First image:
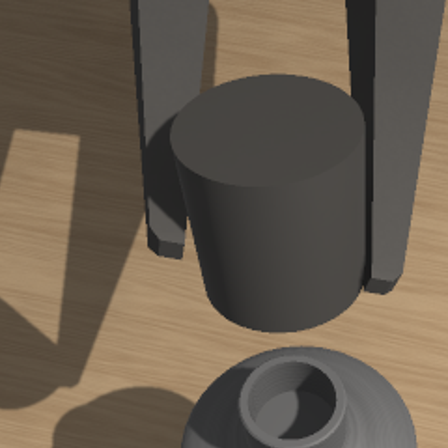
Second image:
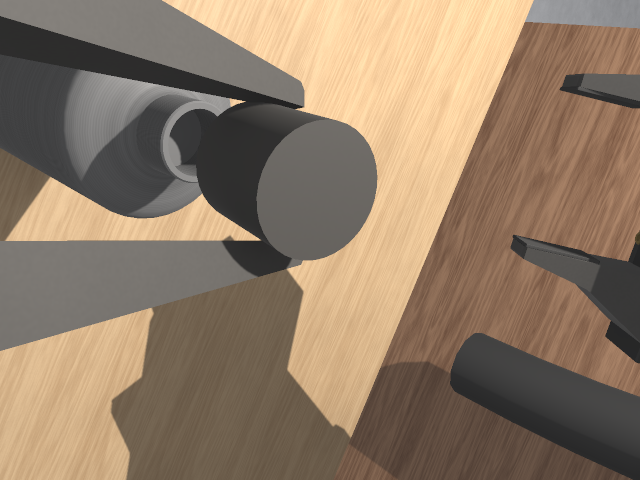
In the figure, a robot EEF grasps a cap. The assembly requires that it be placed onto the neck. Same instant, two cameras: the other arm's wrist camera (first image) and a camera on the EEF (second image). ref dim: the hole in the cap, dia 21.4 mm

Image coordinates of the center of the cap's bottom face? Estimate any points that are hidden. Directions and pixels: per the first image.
(284, 275)

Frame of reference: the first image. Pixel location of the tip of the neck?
(292, 399)

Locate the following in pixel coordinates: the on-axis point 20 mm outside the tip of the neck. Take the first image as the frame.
(283, 340)

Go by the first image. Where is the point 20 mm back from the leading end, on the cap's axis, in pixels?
(271, 161)

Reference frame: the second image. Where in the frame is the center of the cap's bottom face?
(252, 162)

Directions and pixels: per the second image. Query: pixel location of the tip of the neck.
(198, 143)

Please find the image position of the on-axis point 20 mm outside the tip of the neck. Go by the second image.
(248, 160)

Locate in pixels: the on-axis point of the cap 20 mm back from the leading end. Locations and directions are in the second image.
(305, 185)

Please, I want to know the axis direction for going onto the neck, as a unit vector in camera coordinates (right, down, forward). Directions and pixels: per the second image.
[-0.69, -0.30, 0.66]

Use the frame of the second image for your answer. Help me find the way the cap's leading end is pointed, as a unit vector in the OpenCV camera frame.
[-0.56, -0.31, 0.77]

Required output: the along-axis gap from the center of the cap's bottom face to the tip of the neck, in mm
29 mm

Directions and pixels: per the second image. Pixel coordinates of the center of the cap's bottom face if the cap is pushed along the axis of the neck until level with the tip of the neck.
(177, 136)

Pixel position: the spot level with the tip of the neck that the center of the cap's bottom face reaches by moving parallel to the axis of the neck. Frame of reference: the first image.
(296, 371)

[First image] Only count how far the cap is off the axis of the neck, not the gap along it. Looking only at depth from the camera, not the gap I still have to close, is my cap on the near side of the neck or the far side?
It's on the far side.

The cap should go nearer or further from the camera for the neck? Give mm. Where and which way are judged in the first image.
Nearer, 6 mm.

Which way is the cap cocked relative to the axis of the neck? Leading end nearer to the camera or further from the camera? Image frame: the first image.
nearer

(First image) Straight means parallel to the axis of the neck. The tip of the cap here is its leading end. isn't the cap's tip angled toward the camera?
yes
